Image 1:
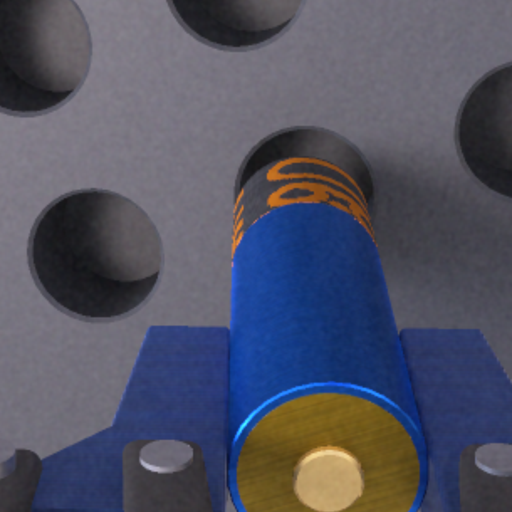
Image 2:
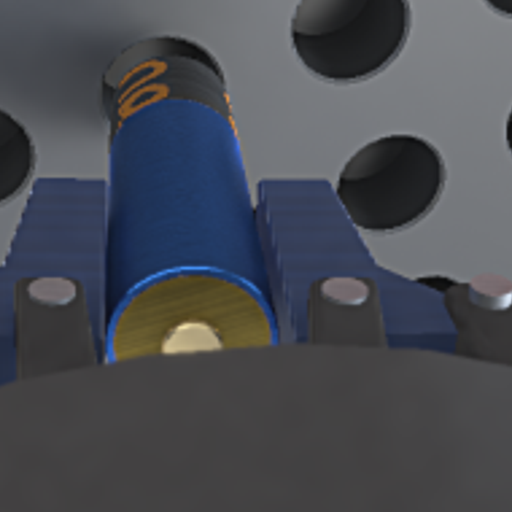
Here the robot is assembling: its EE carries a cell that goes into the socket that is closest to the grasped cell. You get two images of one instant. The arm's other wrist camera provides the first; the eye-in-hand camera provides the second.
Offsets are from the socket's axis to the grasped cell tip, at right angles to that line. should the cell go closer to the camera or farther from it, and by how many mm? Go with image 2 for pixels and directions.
farther from the camera, 1.1 mm
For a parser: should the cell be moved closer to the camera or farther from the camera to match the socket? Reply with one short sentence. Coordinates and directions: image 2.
It should be moved farther from the camera.
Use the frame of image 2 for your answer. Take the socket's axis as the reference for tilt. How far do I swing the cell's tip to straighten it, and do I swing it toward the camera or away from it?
8°, toward the camera
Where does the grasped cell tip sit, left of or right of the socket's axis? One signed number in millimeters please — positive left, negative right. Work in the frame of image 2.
-0.4
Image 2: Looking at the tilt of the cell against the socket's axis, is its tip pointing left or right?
Right
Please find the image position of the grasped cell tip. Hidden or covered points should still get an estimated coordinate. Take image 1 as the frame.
(300, 219)
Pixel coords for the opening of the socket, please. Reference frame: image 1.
(305, 196)
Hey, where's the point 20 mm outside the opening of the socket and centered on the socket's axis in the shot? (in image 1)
(292, 234)
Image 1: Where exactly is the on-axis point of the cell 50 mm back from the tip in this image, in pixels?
(319, 395)
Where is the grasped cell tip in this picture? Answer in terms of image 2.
(170, 110)
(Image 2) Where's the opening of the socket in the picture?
(162, 94)
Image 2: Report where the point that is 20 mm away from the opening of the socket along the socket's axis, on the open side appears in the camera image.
(183, 156)
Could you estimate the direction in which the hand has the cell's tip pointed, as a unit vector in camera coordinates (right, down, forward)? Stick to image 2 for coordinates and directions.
[0.01, -0.31, 0.95]
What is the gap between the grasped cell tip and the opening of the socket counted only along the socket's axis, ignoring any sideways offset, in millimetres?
7.9 mm
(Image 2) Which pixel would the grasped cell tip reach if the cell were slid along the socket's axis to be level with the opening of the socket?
(162, 87)
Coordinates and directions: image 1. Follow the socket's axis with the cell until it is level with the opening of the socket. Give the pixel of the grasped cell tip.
(305, 204)
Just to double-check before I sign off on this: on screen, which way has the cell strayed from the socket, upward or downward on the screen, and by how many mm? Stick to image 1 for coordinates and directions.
Downward, 1.2 mm
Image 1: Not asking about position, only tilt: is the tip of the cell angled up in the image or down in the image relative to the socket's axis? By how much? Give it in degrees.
Up, 6°
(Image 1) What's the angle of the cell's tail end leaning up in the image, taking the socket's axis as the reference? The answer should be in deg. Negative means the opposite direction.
-6
